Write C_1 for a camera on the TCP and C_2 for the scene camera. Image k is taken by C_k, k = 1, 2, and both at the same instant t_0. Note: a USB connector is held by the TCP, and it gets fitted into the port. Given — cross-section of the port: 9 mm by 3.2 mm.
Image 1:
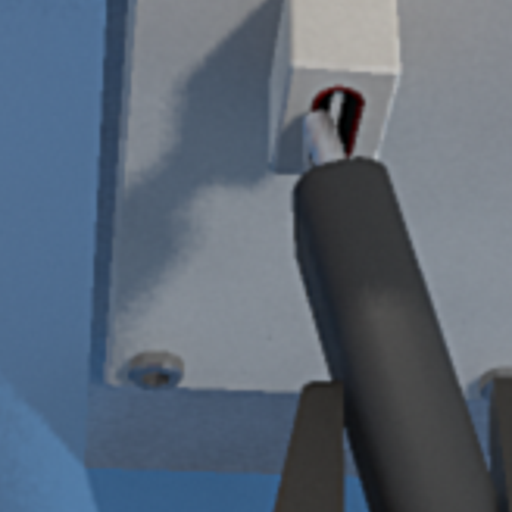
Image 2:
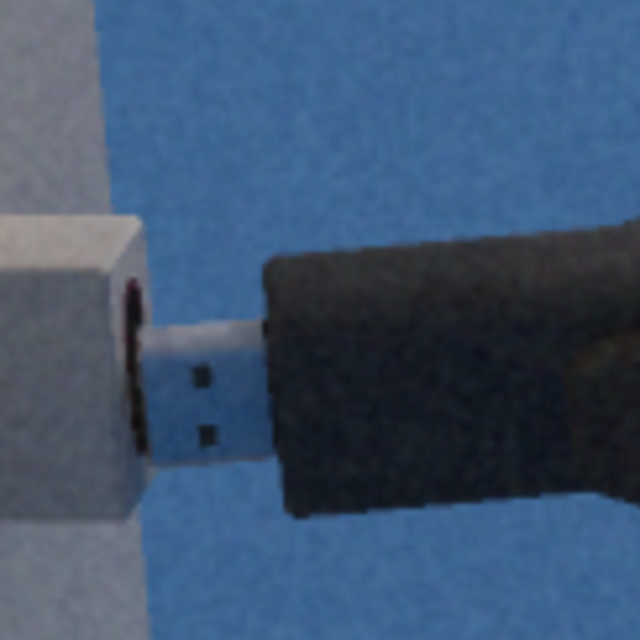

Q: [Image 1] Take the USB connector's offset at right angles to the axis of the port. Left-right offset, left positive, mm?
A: 1 mm
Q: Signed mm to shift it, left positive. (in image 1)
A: -1 mm
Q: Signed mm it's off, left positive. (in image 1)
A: 1 mm
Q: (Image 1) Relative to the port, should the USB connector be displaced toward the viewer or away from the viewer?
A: Toward the viewer
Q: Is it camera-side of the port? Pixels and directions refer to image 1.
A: No.
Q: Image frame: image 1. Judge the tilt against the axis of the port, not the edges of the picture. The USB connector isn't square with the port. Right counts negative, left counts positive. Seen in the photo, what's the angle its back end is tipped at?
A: -13°
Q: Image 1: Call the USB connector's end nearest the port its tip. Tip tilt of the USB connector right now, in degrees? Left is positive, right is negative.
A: +13°
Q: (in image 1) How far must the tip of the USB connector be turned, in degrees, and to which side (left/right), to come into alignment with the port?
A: 13 degrees, right
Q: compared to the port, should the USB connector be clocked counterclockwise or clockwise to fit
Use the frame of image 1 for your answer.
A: clockwise
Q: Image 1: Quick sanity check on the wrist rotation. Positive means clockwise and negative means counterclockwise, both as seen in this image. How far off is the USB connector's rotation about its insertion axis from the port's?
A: -9°
